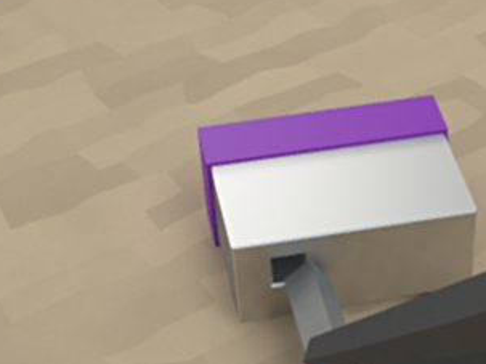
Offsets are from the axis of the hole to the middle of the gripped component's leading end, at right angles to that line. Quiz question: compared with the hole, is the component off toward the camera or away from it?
Away from it
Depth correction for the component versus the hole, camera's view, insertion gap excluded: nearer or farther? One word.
nearer
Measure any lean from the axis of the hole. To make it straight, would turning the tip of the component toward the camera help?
Yes
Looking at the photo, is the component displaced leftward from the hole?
No
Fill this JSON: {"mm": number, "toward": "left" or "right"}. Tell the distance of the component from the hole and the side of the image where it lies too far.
{"mm": 3.9, "toward": "right"}
